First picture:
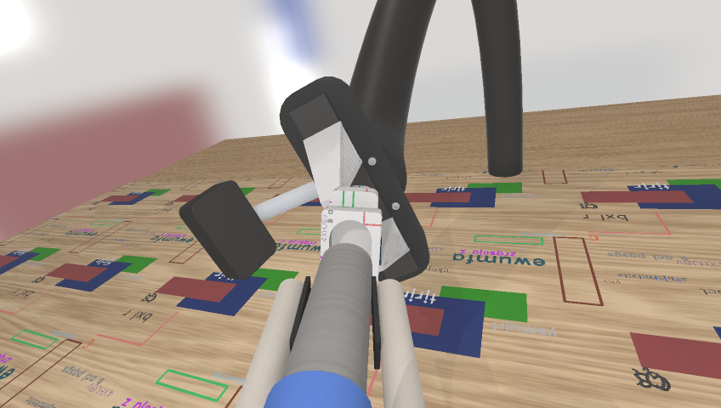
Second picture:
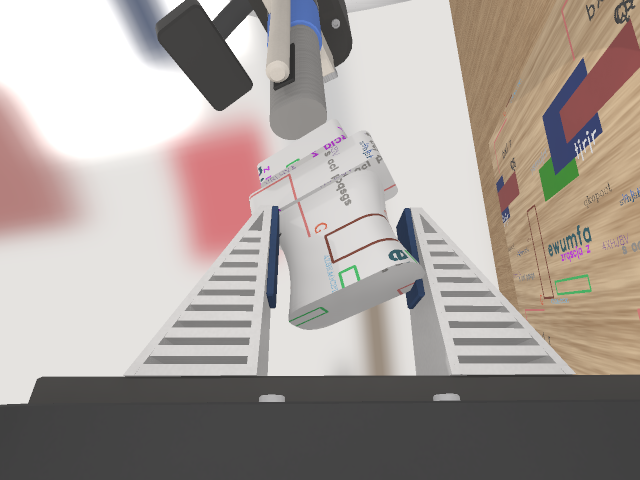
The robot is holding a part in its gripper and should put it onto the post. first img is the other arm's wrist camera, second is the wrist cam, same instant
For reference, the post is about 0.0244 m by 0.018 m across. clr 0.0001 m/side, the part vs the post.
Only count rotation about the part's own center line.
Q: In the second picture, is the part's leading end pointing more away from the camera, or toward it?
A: away
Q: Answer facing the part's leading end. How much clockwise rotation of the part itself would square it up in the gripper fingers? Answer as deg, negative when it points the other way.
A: -30
